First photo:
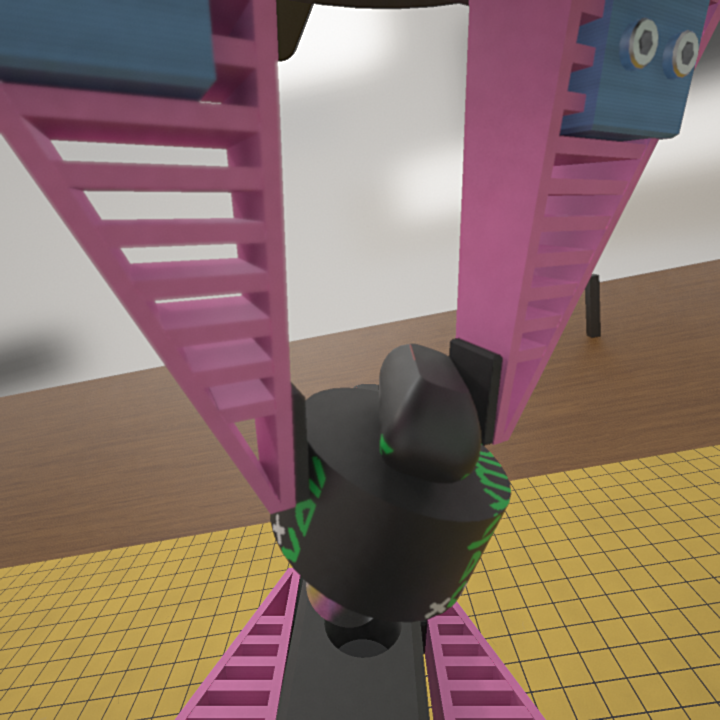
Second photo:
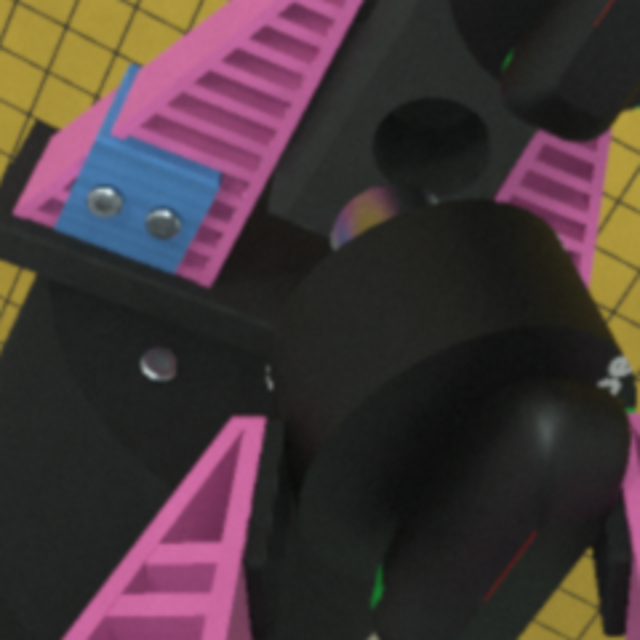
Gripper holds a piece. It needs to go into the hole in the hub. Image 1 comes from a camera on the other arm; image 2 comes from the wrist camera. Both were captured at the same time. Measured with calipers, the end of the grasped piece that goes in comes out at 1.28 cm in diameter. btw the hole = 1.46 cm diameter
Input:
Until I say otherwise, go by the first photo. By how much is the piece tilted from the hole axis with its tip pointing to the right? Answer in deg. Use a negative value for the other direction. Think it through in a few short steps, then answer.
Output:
Tip at [341, 594]
30 mm back along its center line: [403, 443]
If it were straight, that would be at [338, 437]
The difference has a component of 65.4 px to the right
At about 6.83 px/mm, that's 65.4 / 6.83 = 9.6 mm
Its back end leans asin(9.6 / 30) = 19° that way, so its tip points to the left
Answer: -19

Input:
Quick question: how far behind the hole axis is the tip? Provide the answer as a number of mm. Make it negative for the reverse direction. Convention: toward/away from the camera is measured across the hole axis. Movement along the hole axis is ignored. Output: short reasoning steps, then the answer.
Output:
The first photo: tip at [341, 594], hole at [363, 619]
The second photo: tip at [385, 224], hole at [432, 148]
Let g be the gap along the axis, d the offset away from the first photo's camera, and s the offset to the right in the first photo
s ≈ -3.8 mm
In the first photo it looks 3.6 mm out along the axis: 0.63 g + 0.78 d + 0.02 s = 3.6
In the second photo it looks 8.4 mm out along the axis: 0.58 g - 0.74 d + 0.35 s = 8.4
Solving: g = 11.2 mm, d = -4.4 mm
Answer: -4.4

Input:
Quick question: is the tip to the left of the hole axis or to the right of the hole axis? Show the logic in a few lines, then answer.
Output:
Tip at [341, 594], hole at [363, 619]
Gap along the axis ≈ 11.2 mm
Pushed straight in, it lands at [342, 641]
Its miss has a component of 20.8 px to the left
Scale that way ≈ 5.5 px/mm
Offset = 20.8 / 5.5 = 3.8 mm
Answer: Left

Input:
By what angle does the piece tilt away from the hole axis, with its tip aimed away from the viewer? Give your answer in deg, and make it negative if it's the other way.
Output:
-2
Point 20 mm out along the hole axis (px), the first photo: [363, 533]
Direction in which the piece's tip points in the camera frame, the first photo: [-0.32, 0.90, 0.29]
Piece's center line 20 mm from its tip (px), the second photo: [439, 367]
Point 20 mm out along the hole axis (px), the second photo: [432, 260]
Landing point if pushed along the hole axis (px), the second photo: [389, 164]
